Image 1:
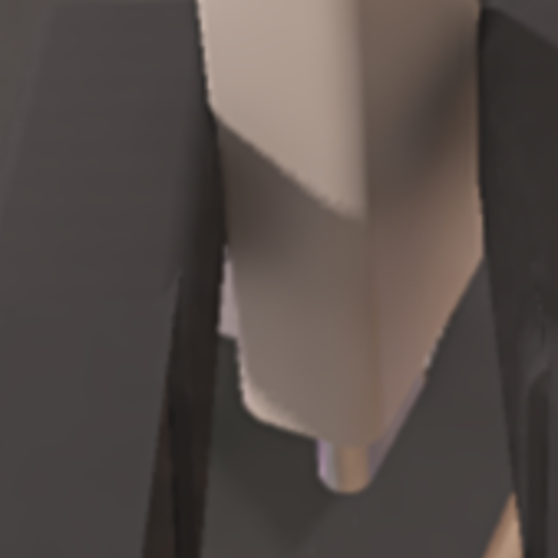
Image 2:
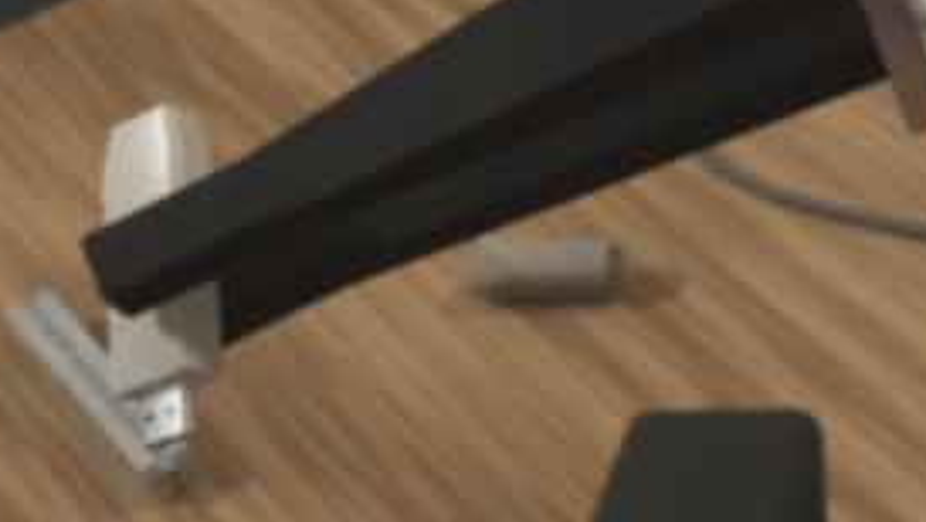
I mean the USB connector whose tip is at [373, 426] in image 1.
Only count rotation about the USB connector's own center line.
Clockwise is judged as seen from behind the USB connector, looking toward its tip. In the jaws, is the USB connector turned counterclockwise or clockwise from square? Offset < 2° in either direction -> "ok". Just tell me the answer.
Clockwise
